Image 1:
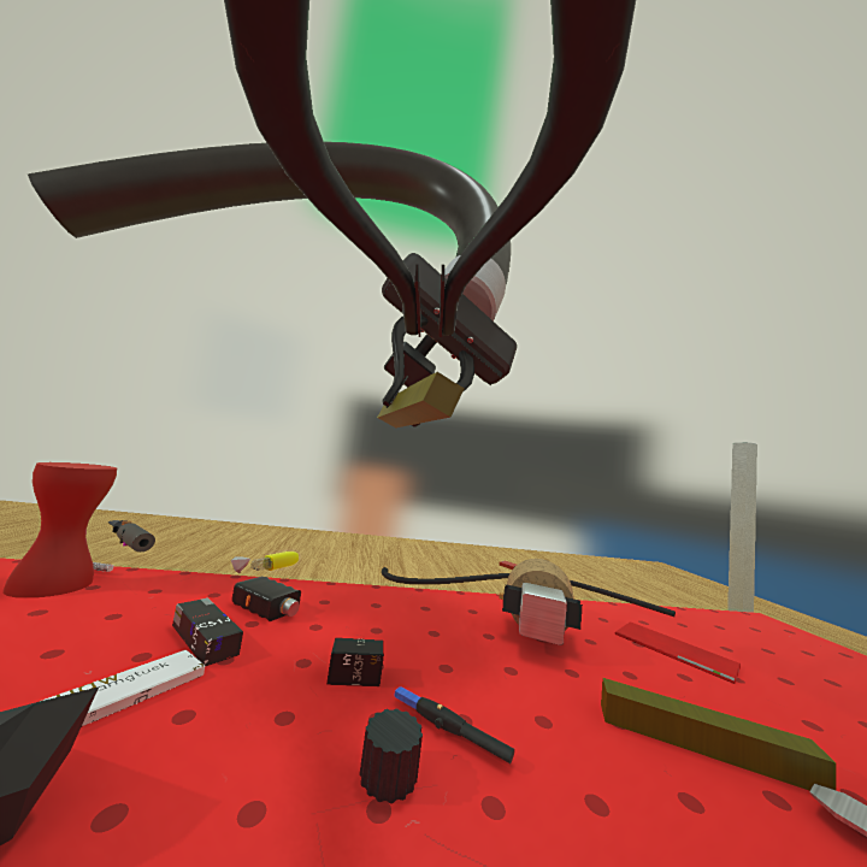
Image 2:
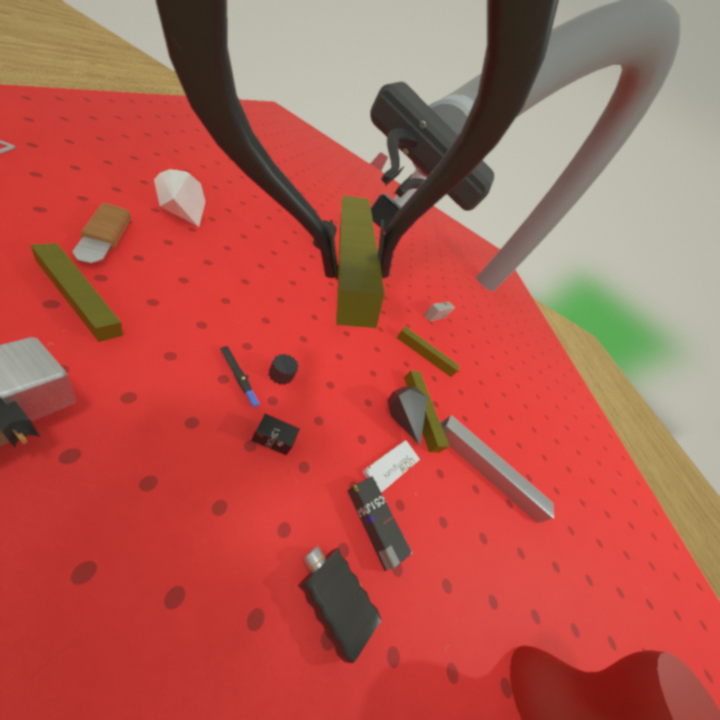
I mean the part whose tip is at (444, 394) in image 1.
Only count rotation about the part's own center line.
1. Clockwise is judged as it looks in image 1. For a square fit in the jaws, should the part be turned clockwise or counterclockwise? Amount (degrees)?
Clockwise, 7°
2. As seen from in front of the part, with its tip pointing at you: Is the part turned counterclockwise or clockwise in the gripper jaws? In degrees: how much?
Counterclockwise, 7°
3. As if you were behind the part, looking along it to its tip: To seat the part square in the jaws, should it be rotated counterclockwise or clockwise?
Counterclockwise
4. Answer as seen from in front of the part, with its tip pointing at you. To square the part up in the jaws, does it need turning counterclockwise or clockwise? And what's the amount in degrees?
Clockwise, 7°
